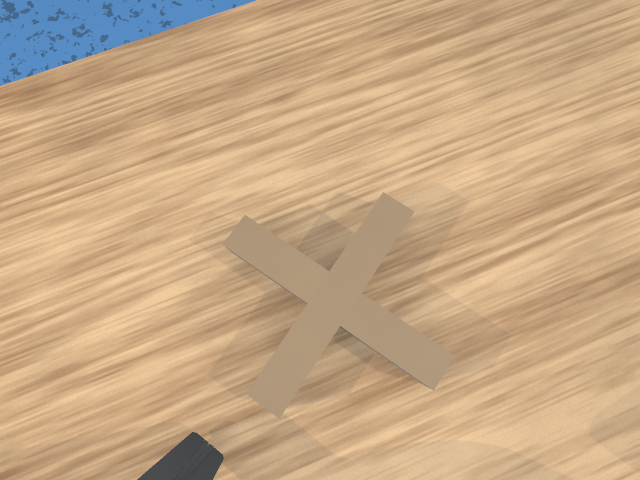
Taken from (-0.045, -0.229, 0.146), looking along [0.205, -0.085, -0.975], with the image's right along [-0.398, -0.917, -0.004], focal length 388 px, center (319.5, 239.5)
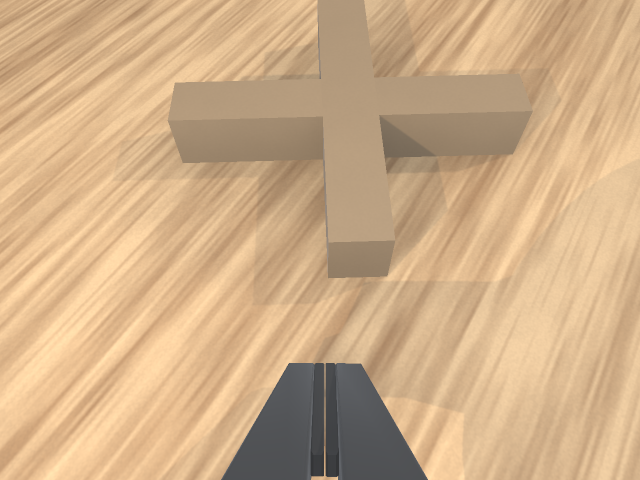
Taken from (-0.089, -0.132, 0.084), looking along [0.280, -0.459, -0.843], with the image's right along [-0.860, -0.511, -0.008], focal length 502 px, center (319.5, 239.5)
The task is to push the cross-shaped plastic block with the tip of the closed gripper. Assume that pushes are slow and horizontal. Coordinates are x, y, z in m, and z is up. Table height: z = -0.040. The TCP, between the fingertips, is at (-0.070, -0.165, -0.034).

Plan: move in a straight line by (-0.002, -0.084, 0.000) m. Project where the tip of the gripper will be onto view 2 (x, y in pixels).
(464, 149)

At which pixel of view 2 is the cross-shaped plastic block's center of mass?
(348, 119)

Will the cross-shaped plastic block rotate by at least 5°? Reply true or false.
true

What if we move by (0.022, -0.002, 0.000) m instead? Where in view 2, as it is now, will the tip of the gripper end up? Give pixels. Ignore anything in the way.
(255, 323)
